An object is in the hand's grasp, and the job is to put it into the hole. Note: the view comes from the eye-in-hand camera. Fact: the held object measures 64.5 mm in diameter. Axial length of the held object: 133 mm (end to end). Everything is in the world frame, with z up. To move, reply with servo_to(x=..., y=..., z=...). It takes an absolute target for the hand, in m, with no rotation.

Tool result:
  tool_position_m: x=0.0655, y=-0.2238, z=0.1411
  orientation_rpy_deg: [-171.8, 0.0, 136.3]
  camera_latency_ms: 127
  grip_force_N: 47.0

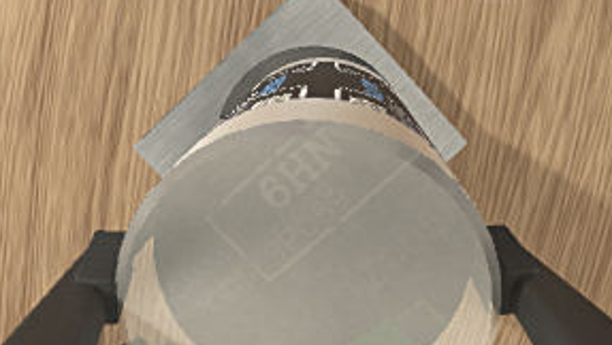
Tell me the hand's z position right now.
0.1411 m

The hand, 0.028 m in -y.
servo_to(x=0.0655, y=-0.2518, z=0.1411)
